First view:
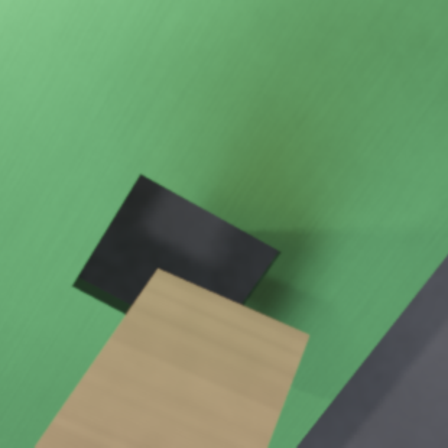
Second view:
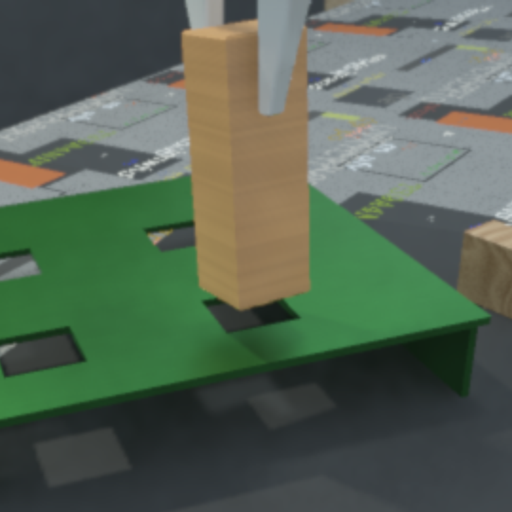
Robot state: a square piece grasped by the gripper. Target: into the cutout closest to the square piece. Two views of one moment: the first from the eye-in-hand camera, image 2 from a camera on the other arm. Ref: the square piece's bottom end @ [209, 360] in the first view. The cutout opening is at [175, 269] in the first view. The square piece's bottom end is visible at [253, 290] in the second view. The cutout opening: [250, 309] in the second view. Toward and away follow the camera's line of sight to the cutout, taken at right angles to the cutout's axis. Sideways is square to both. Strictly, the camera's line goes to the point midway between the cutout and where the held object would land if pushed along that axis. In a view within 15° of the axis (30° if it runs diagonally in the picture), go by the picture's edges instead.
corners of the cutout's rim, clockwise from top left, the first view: [140, 173], [281, 252], [207, 357], [71, 286]
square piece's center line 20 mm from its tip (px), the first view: [168, 438]
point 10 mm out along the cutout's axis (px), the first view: [159, 302]
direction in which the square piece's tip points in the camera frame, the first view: [0.10, -0.36, 0.93]
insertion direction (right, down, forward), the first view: [0.03, -0.41, 0.91]
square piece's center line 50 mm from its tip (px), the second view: [247, 138]
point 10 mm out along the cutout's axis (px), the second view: [249, 283]
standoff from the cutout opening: 13.0 mm
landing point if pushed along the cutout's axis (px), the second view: [253, 325]
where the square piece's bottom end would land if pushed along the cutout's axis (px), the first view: [225, 314]
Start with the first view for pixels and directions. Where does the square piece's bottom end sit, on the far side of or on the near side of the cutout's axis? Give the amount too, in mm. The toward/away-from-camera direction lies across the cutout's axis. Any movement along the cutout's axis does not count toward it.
far side, 5.3 mm
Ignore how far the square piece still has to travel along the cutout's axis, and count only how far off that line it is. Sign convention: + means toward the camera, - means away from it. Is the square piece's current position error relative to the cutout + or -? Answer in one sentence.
The error is -.
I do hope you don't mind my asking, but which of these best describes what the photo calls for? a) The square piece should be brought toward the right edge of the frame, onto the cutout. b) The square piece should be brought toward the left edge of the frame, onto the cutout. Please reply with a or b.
b
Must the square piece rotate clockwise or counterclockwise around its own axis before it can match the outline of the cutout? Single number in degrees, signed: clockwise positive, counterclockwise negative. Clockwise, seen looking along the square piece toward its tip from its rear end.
9
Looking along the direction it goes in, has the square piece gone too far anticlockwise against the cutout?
Yes
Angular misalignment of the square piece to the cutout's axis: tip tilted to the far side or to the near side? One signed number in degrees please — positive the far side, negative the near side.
1
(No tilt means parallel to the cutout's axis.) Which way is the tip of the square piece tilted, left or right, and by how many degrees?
Right, 5 degrees
